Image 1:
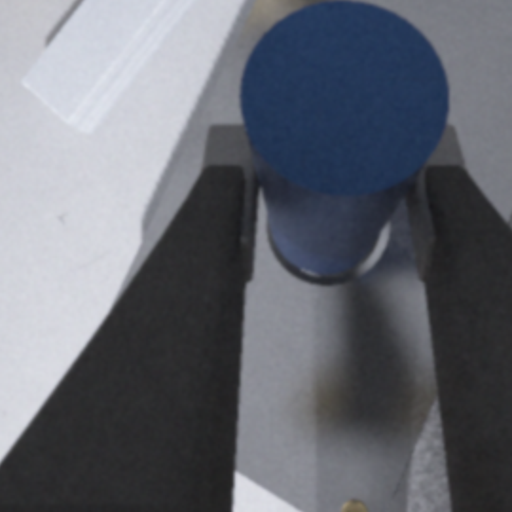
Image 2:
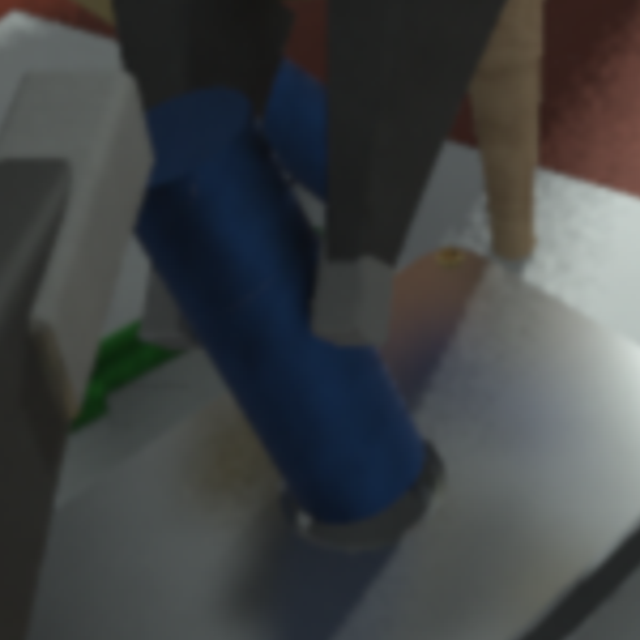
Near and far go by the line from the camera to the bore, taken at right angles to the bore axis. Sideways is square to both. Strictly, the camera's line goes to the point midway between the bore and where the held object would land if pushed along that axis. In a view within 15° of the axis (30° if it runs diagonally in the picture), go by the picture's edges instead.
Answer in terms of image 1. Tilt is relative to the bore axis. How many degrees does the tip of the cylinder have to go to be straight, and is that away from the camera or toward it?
11.7°, toward the camera

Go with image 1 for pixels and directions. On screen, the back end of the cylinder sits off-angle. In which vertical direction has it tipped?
Up

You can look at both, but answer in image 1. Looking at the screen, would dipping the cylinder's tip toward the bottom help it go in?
No
